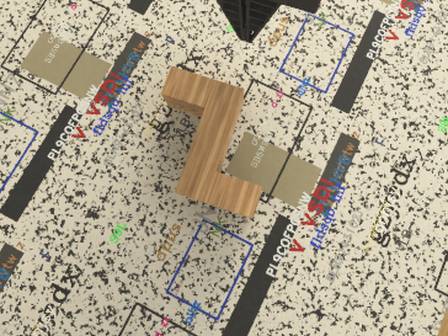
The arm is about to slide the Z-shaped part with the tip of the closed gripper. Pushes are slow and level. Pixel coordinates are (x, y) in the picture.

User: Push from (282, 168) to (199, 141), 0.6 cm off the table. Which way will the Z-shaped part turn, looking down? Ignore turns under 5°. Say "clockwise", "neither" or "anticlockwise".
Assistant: neither
